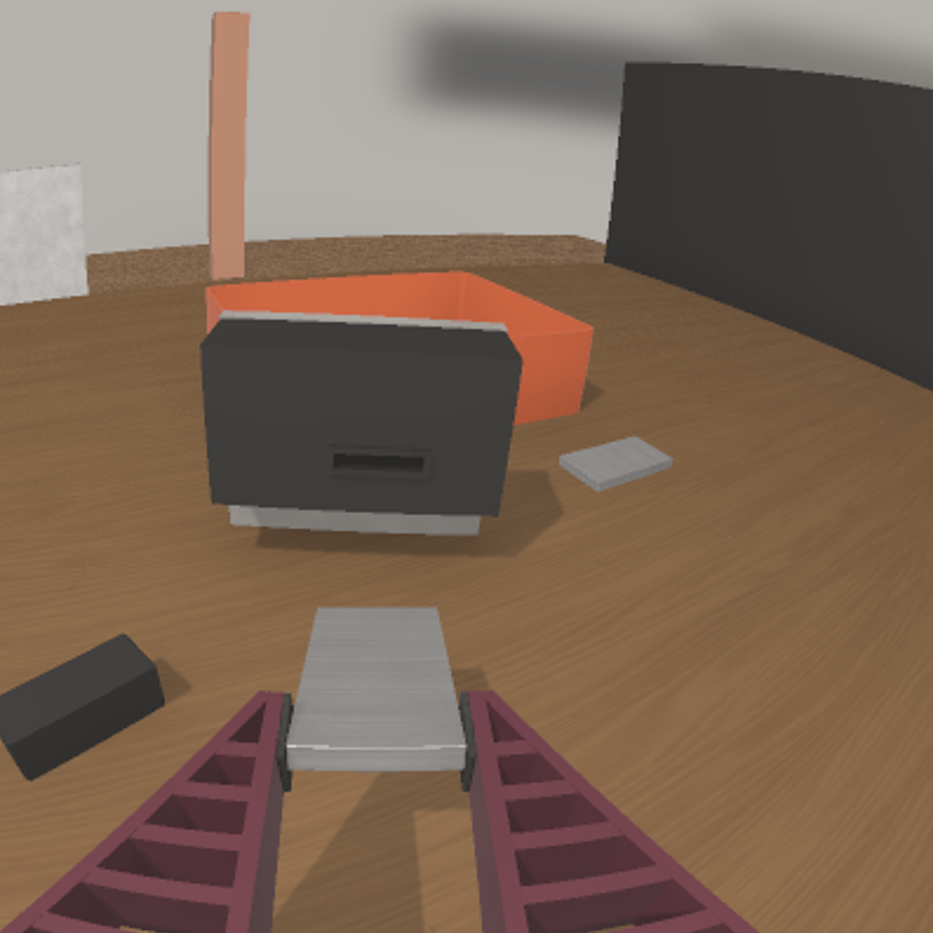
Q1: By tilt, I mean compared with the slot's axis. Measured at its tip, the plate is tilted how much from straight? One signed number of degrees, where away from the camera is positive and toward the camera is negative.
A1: +19°

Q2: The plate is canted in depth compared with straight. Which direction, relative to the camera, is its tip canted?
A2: Away from the camera

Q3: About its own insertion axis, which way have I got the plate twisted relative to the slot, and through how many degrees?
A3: Counterclockwise, through 3 degrees.

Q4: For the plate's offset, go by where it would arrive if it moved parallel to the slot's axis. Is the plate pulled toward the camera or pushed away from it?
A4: pushed
